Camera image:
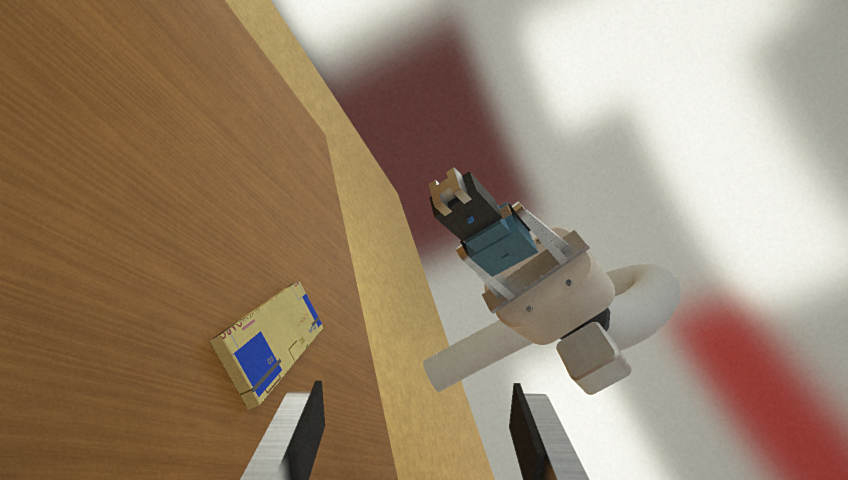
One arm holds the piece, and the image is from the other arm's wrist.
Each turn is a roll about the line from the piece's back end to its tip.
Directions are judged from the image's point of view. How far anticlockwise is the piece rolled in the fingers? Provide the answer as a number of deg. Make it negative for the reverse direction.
-9
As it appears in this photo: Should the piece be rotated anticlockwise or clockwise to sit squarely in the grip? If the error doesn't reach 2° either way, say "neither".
anticlockwise
